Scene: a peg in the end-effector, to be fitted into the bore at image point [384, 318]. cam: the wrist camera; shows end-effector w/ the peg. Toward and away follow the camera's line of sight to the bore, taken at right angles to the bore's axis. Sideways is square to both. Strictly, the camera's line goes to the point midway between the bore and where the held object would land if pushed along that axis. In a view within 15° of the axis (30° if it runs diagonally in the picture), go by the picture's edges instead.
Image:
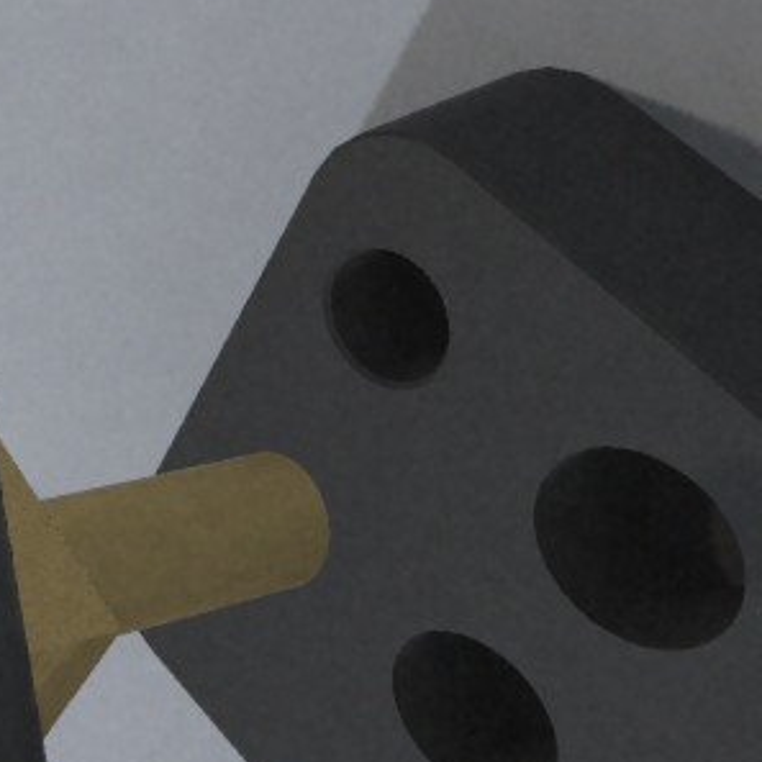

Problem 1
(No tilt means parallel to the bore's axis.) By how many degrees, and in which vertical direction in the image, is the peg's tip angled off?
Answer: 11.0° down

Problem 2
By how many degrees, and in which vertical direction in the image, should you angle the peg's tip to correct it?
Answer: 11.0° up

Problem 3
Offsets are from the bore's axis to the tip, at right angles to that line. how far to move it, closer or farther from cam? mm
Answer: farther, 9.6 mm

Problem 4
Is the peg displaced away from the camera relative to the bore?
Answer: No

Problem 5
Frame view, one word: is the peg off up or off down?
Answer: down

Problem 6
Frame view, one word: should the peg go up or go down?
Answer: up

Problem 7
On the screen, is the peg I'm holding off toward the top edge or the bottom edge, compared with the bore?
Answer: bottom
